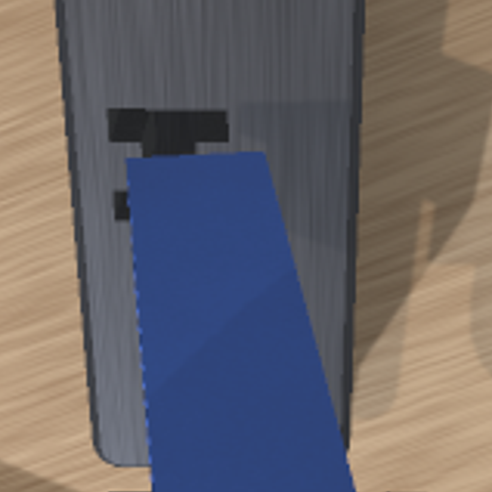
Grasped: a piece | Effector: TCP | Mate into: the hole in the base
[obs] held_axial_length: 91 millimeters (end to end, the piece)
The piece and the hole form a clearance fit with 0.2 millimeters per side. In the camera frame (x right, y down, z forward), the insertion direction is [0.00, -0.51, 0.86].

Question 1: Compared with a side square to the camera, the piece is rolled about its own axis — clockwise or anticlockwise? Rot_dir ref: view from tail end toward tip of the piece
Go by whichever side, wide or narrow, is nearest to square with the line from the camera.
Clockwise

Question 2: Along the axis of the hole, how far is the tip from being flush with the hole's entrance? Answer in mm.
29.4 mm

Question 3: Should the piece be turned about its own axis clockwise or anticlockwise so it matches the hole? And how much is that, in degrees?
0°

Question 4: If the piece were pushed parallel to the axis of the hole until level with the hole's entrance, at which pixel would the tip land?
(208, 139)

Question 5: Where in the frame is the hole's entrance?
(169, 166)

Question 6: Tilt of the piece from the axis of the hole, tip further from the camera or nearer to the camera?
Nearer

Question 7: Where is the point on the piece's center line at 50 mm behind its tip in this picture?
(234, 436)

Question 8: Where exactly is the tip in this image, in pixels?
(197, 212)

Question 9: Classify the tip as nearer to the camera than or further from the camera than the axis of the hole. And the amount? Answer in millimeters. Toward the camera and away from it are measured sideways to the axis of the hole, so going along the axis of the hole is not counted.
Nearer, 5.7 mm

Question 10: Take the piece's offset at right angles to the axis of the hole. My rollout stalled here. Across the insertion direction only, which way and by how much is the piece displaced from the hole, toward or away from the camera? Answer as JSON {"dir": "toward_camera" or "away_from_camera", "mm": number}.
{"dir": "toward_camera", "mm": 5.7}

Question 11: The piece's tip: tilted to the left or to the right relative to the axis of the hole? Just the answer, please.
Left

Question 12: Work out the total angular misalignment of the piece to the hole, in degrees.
10°
